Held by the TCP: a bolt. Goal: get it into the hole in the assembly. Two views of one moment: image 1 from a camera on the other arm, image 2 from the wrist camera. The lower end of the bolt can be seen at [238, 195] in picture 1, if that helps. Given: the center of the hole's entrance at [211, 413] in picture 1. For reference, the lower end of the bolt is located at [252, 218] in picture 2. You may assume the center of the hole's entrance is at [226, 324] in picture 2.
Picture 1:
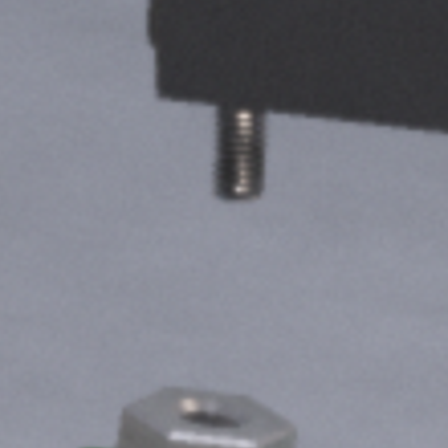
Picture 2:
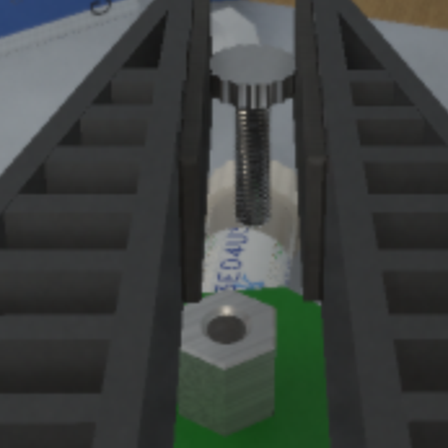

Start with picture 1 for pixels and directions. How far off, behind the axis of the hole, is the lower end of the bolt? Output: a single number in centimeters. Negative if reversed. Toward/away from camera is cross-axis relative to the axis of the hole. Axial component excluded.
0.29

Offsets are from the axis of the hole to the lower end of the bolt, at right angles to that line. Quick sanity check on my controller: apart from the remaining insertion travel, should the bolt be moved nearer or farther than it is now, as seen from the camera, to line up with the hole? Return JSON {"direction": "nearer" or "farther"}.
{"direction": "nearer"}

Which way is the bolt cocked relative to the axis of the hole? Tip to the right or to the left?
Right
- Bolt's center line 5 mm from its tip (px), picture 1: [240, 129]
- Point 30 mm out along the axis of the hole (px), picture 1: [275, 18]
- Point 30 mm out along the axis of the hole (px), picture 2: [225, 117]
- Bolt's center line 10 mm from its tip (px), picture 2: [252, 139]
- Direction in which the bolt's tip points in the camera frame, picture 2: [-0.01, 0.90, 0.43]
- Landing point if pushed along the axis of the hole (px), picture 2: [251, 323]
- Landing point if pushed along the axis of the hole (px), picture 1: [204, 400]
